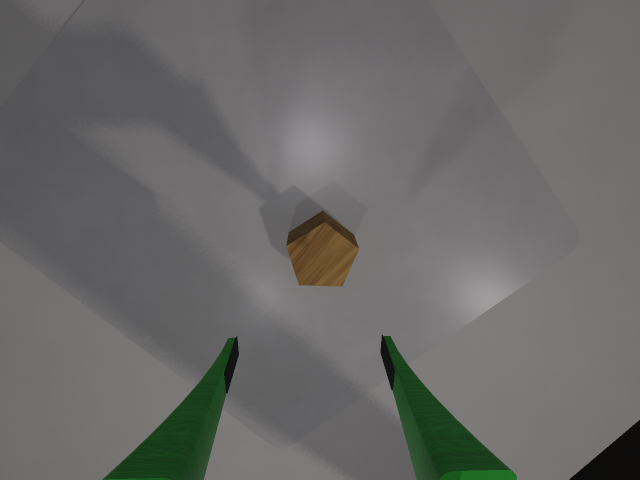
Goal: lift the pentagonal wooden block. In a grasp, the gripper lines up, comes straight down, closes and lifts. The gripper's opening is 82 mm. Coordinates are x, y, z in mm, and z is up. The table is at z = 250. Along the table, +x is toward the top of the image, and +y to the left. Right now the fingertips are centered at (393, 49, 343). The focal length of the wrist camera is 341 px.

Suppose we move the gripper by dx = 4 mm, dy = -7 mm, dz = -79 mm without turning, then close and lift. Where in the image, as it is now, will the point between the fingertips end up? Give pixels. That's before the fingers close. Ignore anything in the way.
(318, 276)

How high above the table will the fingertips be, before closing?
14 mm

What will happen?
It's held firmly, and lifts cleanly.

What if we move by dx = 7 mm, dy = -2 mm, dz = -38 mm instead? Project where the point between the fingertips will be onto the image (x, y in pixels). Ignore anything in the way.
(313, 300)

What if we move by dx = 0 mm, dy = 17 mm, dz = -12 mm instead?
(282, 332)

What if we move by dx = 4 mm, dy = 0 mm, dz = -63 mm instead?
(309, 285)

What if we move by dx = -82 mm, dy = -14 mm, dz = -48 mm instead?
(328, 392)

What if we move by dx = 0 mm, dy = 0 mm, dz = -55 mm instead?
(309, 296)

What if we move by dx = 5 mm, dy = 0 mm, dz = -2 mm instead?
(309, 335)

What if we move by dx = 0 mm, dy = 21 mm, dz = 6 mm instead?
(271, 351)

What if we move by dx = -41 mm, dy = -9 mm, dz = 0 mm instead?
(325, 399)
